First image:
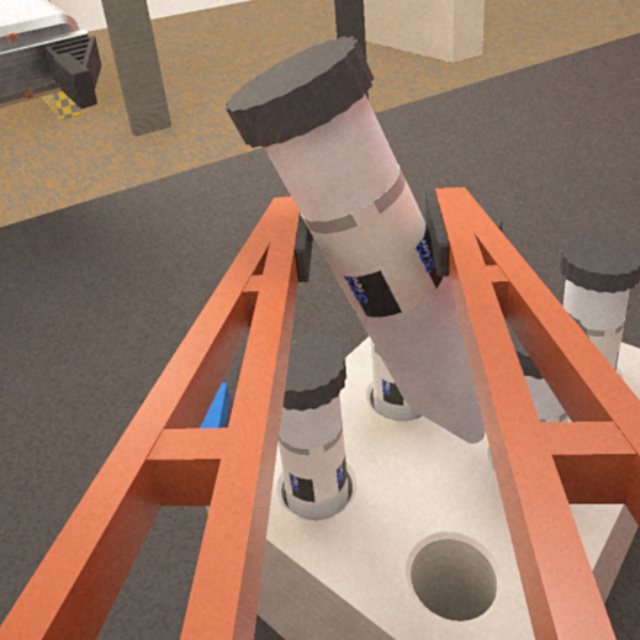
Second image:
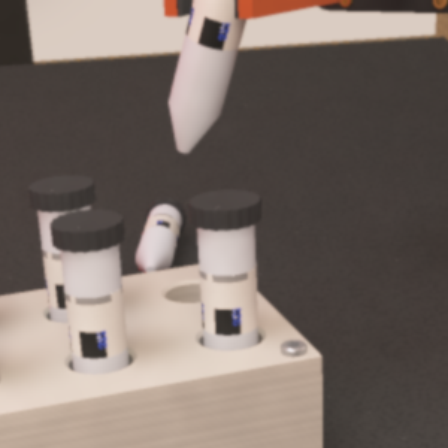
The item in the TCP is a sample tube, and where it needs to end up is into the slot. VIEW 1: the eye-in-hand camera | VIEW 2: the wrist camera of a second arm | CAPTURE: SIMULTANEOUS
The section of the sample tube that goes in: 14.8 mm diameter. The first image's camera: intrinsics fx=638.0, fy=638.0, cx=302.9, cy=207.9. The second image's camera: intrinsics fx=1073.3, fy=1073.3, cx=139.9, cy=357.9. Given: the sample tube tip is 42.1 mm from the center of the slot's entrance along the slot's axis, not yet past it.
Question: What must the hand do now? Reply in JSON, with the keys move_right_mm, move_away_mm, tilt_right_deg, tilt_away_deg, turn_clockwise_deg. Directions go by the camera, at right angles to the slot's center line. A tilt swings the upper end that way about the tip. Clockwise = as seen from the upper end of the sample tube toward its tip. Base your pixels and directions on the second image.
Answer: {"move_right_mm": 0.3, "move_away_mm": -3.7, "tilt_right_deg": -17, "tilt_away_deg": 13, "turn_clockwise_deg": 0}
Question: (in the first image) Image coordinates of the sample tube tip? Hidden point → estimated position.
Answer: [474, 434]
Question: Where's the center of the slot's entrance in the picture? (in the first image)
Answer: [453, 574]
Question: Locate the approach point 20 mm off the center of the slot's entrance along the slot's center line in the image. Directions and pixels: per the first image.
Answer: [454, 508]
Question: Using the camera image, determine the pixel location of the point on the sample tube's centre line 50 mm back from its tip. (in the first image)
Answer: [350, 191]
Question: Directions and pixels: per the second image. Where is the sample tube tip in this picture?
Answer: [183, 149]
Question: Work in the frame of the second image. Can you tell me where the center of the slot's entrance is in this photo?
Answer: [192, 290]
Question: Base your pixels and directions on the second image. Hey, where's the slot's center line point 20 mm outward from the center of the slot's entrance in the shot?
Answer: [189, 227]
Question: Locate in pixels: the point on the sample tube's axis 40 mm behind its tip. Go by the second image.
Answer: [218, 15]
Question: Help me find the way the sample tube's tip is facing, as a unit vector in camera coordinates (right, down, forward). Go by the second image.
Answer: [-0.21, 0.77, 0.60]
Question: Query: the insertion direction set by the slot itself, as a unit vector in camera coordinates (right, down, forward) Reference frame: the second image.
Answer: [0.08, 0.90, 0.42]
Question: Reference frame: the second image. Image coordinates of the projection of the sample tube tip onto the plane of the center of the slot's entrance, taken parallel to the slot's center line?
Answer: [191, 286]
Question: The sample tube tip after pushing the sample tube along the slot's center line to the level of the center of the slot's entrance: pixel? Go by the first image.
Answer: [467, 588]
